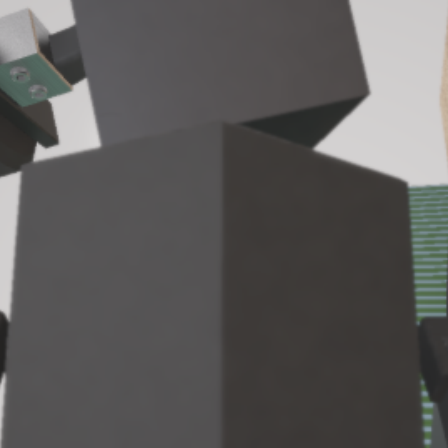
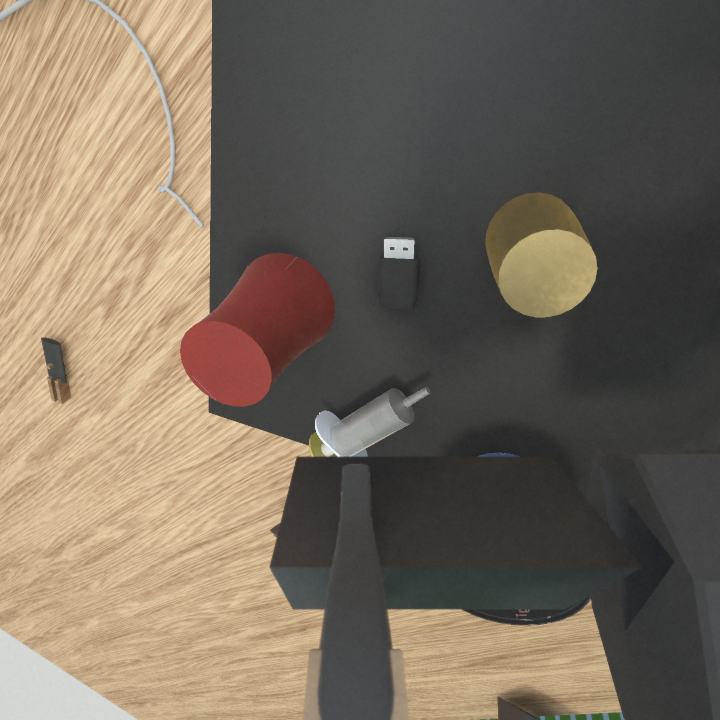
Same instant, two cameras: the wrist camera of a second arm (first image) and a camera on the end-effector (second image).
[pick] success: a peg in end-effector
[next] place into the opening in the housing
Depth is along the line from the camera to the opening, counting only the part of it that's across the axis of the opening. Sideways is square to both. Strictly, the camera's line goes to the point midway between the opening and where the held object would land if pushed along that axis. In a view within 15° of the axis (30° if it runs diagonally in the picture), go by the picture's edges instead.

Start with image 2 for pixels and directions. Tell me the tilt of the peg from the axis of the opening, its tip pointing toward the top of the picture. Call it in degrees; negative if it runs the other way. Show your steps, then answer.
Tip at (580, 540)
50 mm back along its center line: (395, 540)
If it were straight, that would be at (396, 533)
The difference has a component of 6.9 px toward the bottom of the picture
At about 3.81 px/mm, that's 6.9 / 3.81 = 1.8 mm
Its tail end leans asin(1.8 / 50) = 2° that way, so its tip points toward the top of the picture
=> 2
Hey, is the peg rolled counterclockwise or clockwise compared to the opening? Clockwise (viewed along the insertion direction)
clockwise
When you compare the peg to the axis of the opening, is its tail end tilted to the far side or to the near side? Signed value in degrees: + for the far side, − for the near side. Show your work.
If it were straight, the peg would be seen about 77° from end-on
It's seen about 64° from end-on
Its tail end leans 77 - 64 = 13° to the near side, so its tip points to the far side
=> -13
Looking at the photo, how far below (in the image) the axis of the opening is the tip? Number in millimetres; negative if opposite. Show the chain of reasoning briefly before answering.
Tip at (580, 540), opening at (628, 548)
Gap along the axis ≈ 10.6 mm
Pushed straight in, it lands at (624, 541)
Its miss has a component of 6.2 px toward the top of the picture
Scale that way ≈ 4.23 px/mm
Offset = 6.2 / 4.23 = 1.5 mm
=> -1.5
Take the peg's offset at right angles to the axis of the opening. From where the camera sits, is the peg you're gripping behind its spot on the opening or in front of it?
Behind
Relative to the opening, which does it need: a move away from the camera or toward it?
toward
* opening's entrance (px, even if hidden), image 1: (227, 214)
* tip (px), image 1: (241, 160)
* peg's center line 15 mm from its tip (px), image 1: (224, 82)
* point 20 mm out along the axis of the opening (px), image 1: (227, 113)
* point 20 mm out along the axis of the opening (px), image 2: (544, 544)
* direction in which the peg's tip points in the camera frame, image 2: [1.00, 0.00, 0.00]
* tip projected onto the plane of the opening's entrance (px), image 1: (242, 214)
